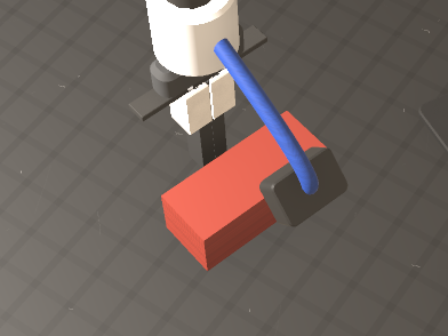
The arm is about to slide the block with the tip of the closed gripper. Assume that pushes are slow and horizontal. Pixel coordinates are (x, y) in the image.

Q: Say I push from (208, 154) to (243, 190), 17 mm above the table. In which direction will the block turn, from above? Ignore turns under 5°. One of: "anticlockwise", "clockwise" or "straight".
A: straight
